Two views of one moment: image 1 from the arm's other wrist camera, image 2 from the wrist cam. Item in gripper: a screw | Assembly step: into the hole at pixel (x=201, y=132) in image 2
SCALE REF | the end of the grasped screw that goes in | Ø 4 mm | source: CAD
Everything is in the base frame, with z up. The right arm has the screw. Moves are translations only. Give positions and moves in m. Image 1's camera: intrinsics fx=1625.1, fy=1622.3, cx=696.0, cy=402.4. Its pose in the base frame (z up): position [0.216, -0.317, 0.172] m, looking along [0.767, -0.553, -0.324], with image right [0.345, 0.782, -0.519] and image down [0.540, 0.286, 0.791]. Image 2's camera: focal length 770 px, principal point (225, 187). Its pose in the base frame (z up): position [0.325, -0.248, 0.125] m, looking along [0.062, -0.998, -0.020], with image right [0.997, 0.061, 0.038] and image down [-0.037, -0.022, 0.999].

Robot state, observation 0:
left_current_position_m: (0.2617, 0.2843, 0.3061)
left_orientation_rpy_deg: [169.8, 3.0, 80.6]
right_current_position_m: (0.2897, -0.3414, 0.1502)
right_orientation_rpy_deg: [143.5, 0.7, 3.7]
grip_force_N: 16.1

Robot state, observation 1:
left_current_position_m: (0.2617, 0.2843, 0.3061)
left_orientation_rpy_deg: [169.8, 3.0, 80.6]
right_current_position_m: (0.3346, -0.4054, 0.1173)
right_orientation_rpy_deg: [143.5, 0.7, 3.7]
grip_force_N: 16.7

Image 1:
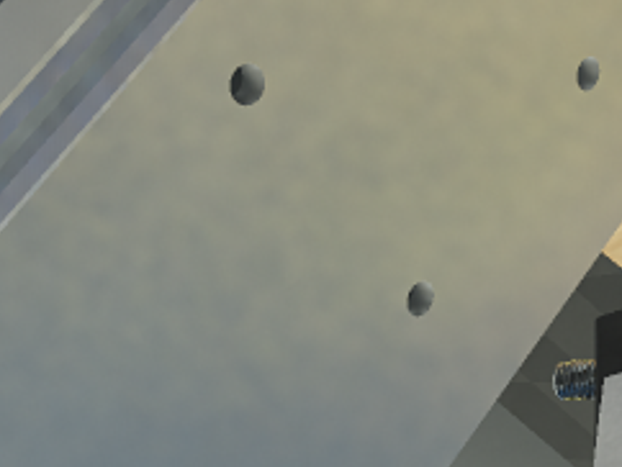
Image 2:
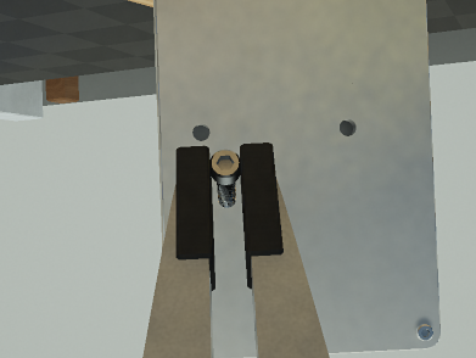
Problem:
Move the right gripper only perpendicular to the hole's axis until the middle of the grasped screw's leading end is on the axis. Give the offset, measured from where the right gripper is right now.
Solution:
(-0.0029, 0.0000, -0.0215)

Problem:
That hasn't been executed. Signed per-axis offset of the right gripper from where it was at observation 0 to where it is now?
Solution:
(0.0449, -0.0640, -0.0329)

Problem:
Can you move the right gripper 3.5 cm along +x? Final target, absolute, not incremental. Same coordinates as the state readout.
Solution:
(0.3696, -0.4054, 0.1173)
